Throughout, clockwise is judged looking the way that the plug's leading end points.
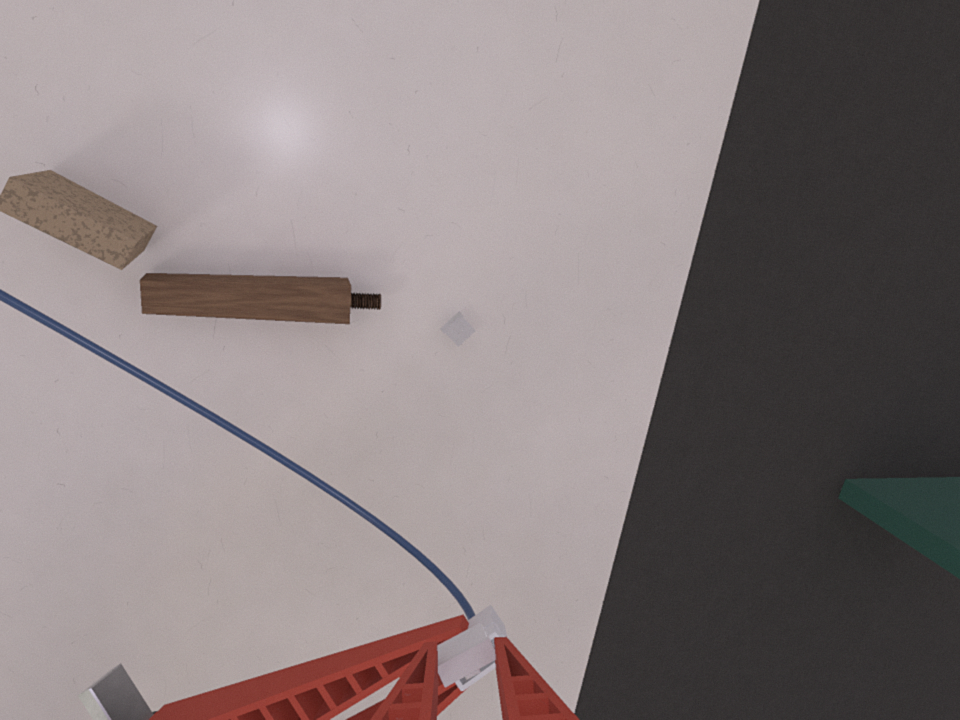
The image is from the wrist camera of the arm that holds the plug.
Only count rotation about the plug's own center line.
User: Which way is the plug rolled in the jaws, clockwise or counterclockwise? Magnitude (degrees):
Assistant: 22° counterclockwise
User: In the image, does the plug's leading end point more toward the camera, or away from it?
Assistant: Away
